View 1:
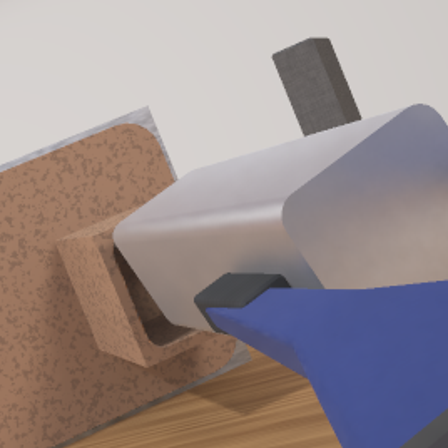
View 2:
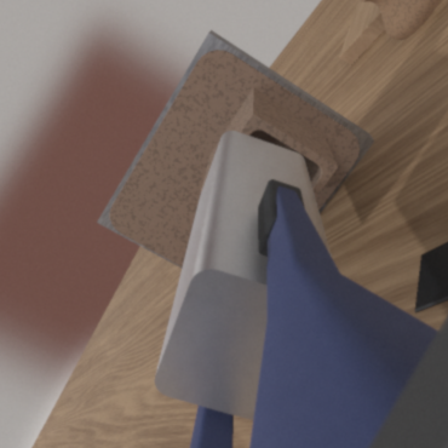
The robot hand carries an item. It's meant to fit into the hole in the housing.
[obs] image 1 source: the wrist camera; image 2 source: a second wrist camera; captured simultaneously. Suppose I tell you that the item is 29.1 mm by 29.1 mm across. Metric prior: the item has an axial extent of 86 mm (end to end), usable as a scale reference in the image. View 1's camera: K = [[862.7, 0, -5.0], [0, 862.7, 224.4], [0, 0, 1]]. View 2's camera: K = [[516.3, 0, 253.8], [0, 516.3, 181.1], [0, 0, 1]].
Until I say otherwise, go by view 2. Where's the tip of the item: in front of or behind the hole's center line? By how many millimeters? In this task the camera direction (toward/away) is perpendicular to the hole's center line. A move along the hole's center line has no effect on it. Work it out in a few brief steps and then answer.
View 2: tip at x=251, y=181, hole at x=268, y=181
View 1: tip at x=188, y=246, hole at x=183, y=274
Let g be the gap along the axis, d the offset away from view 2's camera, and s the offset to the right in view 2
s ≈ -5.7 mm
In view 2 it looks -0.4 mm out along the axis: 0.36 g + 0.93 d + 0.04 s = -0.4
In view 1 it looks 1.1 mm out along the axis: 0.35 g - 0.48 d + 0.81 s = 1.1
Solving: g = 10.5 mm, d = -4.3 mm
So: in front, 4.3 mm
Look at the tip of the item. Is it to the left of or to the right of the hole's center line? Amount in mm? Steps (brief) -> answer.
Tip at x=251, y=181, hole at x=268, y=181
Gap along the axis ≈ 10.7 mm
Pushed straight in, it lands at x=251, y=170
Its miss has a component of 16.1 px to the left
Scale that way ≈ 2.81 px/mm
Offset = 16.1 / 2.81 = 5.7 mm
So: left, 5.7 mm
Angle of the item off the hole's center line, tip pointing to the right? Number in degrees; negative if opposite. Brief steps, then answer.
Tip at x=251, y=181
50 mm back along its center line: x=250, y=255
If it were straight, that would be at x=250, y=255
The difference has a component of 0.0 px to the right
At about 4.09 px/mm, that's 0.0 / 4.09 = 0.0 mm
Its tail end leans asin(0.0 / 50) = 0° that way
So: 0
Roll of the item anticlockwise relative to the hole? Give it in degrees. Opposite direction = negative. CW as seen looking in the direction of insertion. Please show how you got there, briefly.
Across its tip, its midline runs from x=210, y=167 to x=292, y=195
Matched to the hole, that would run from x=214, y=159 to x=287, y=202
So it's rolled about 13° anticlockwise
So: 13
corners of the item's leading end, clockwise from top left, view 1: x=106, y=231, x=201, y=162, x=269, y=261, x=175, y=331
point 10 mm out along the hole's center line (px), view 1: x=198, y=274
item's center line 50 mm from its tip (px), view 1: x=287, y=241
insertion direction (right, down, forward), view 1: [-0.14, 0.04, 0.99]
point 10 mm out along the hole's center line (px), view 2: x=269, y=191
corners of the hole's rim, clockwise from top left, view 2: x=256, y=126, x=325, y=169, x=279, y=232, x=211, y=192
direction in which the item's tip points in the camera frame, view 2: [0.00, -0.36, 0.93]
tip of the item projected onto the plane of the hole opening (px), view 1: x=173, y=247
